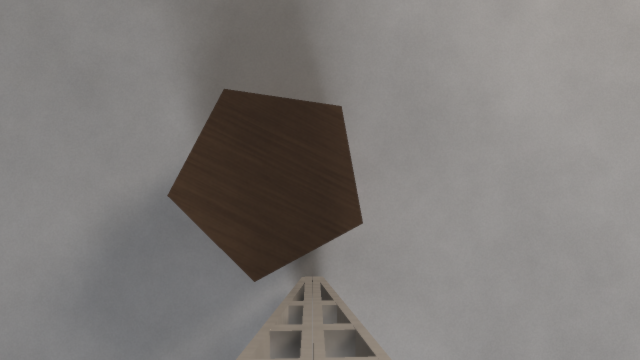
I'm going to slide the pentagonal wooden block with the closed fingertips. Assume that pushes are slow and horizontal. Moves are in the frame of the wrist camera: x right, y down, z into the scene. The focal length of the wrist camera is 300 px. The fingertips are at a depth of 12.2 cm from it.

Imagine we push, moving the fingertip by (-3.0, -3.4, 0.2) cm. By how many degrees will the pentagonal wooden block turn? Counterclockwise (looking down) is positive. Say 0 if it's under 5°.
-43

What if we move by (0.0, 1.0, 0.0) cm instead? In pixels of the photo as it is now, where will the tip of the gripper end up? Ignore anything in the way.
(312, 320)
